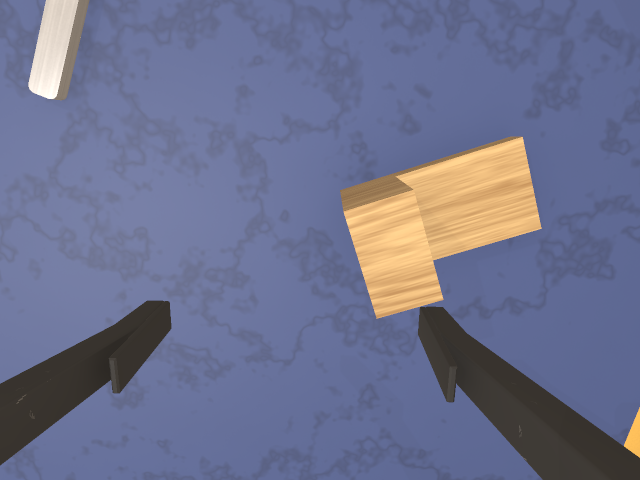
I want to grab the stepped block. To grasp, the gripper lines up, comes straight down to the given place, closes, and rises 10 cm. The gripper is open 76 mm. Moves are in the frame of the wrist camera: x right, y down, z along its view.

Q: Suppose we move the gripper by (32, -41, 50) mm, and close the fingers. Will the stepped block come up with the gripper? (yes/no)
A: yes
